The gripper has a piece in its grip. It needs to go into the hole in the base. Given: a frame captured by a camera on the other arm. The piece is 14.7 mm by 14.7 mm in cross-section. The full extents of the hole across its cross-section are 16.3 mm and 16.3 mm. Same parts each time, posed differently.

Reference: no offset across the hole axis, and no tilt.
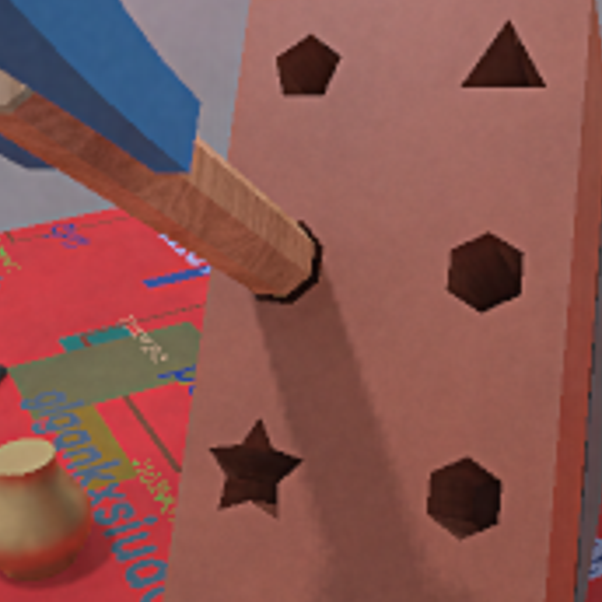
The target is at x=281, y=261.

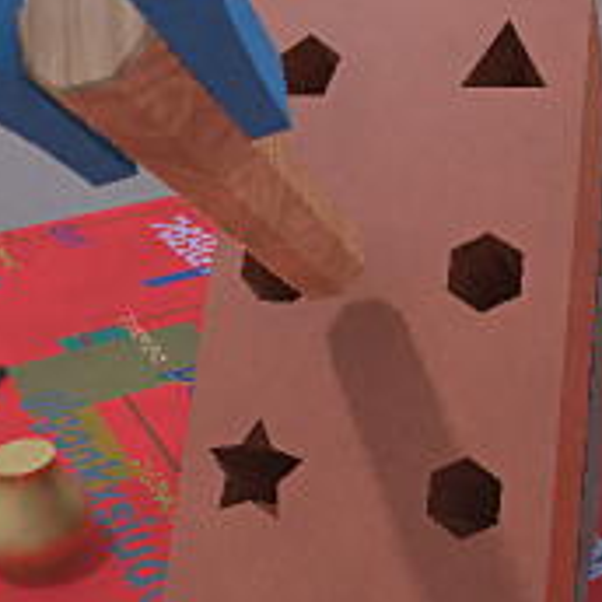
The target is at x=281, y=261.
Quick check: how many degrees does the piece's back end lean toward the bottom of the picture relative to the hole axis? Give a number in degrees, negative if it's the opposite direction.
+0.5
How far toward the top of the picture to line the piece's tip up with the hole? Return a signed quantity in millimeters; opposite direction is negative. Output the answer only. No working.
+4
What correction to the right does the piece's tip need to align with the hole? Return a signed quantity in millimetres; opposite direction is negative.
-13
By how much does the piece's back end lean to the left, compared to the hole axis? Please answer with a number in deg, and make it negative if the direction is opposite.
-2.7
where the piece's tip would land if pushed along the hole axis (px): x=344, y=276

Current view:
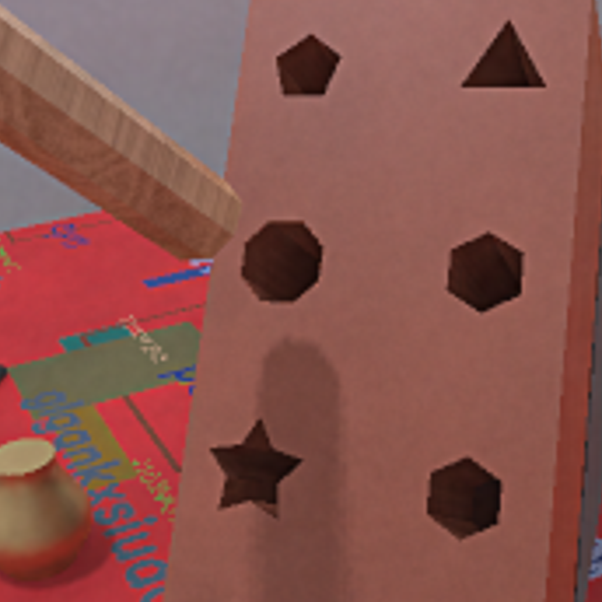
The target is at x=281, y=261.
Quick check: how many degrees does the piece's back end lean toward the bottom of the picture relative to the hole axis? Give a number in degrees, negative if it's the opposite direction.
-11.5
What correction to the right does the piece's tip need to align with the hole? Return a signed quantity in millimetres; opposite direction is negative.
+4
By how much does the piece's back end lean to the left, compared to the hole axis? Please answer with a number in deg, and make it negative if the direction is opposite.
+14.3
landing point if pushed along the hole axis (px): x=262, y=263

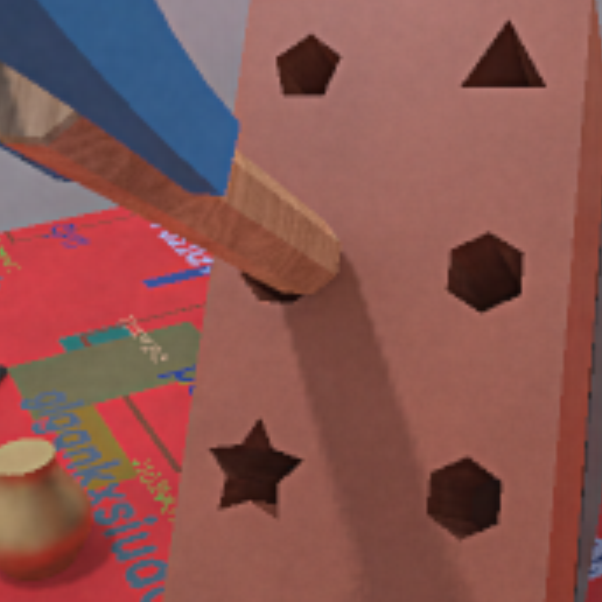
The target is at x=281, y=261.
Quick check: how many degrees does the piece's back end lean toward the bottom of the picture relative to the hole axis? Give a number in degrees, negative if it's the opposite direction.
+2.6
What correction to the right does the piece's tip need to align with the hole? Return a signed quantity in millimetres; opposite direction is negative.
-6
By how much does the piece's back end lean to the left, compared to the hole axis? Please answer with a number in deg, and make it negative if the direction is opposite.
+0.1
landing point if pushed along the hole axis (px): x=308, y=260

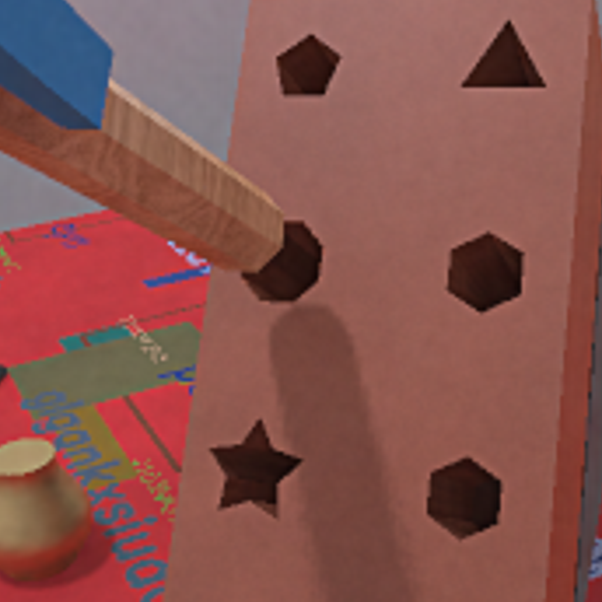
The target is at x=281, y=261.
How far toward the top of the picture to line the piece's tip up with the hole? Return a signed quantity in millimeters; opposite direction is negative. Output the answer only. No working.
0
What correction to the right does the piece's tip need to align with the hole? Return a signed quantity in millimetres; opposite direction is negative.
0
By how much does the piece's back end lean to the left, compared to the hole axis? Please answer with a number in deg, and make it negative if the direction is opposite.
+3.7
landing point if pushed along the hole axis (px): x=282, y=259

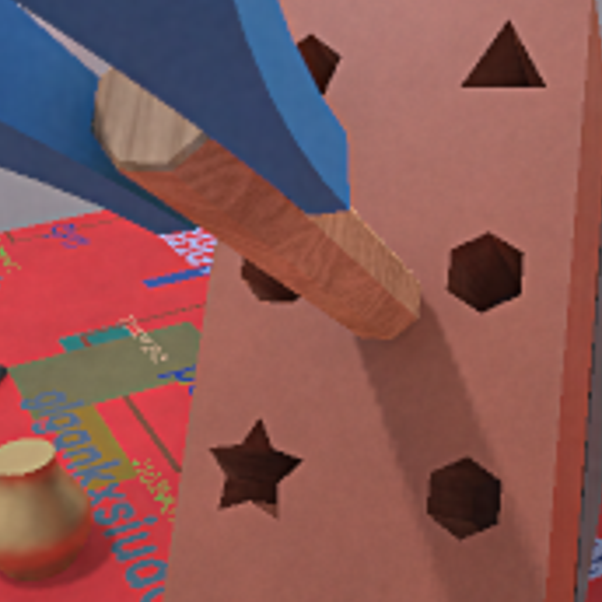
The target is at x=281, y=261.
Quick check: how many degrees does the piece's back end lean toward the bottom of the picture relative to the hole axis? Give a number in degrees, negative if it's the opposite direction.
0.0
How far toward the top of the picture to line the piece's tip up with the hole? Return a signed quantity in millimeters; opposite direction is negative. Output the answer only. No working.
+10
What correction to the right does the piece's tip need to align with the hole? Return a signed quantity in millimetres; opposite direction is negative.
-21
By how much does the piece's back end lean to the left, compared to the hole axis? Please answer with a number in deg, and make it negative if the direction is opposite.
0.0
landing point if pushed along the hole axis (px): x=386, y=304
